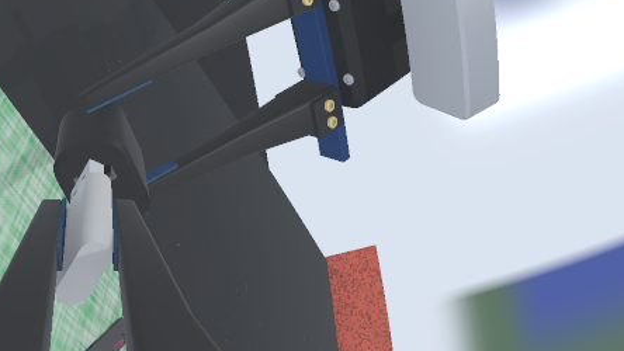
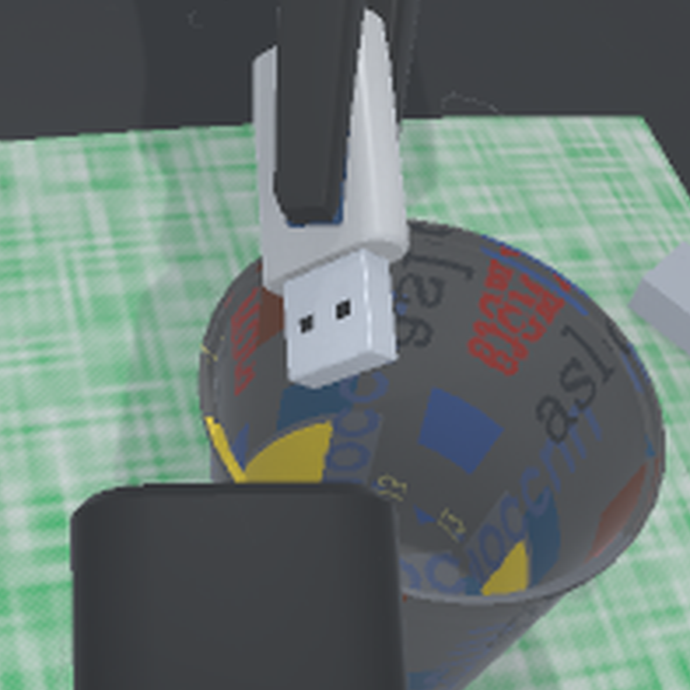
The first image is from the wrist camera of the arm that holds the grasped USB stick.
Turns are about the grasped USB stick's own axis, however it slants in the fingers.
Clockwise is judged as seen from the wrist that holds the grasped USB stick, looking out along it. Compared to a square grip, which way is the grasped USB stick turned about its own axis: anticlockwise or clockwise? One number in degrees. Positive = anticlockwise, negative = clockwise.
-25.7
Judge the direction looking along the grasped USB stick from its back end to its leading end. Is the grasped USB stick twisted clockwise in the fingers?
yes
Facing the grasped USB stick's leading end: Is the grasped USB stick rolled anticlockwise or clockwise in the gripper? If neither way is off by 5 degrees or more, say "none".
anticlockwise
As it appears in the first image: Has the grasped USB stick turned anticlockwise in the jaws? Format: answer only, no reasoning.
no
